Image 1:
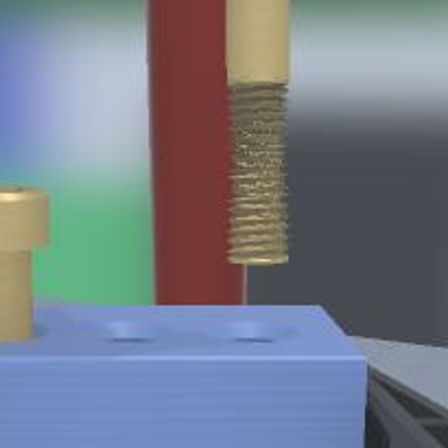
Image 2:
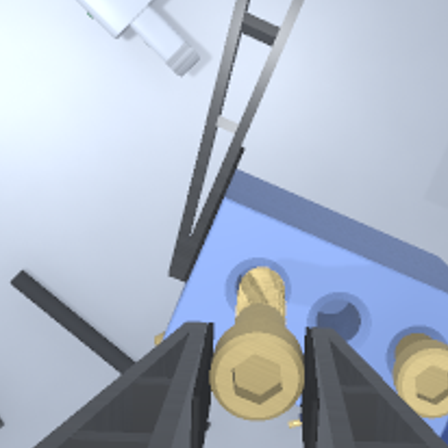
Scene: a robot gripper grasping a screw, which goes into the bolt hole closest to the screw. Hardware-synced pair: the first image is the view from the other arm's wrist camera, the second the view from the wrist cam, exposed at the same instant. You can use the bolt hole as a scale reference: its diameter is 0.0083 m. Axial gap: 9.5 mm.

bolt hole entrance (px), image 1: [253, 331]
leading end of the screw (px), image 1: [258, 261]
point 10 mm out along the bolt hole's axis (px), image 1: [254, 255]
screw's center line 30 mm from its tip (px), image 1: [258, 16]
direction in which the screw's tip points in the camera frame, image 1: [0.01, 0.99, 0.13]
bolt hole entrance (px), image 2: [258, 289]
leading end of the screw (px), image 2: [262, 288]
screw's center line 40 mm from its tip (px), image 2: [257, 368]
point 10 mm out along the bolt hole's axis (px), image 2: [257, 301]
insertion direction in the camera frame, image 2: [-0.08, -0.18, 0.98]
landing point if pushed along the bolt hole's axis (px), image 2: [262, 278]
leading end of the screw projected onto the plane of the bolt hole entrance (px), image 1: [256, 335]
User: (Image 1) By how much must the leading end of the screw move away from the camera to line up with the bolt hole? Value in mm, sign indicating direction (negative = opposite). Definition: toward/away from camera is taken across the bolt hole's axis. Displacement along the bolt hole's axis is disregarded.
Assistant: 2.2
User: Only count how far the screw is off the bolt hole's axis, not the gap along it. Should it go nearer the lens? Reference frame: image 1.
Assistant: No
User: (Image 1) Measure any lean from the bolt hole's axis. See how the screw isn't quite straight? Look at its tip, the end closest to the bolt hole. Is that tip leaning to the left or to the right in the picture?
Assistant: Right
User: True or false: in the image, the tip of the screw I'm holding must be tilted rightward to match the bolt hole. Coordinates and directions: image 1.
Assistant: False
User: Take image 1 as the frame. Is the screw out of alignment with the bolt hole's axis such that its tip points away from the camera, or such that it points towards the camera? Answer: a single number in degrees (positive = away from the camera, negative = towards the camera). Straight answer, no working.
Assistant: -4
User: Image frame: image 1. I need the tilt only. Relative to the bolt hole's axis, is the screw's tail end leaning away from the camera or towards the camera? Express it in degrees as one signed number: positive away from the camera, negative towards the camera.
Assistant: 4
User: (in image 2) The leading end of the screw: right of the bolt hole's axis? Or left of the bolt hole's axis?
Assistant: right
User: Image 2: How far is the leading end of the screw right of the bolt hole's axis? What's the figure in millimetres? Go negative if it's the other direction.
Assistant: 0.8
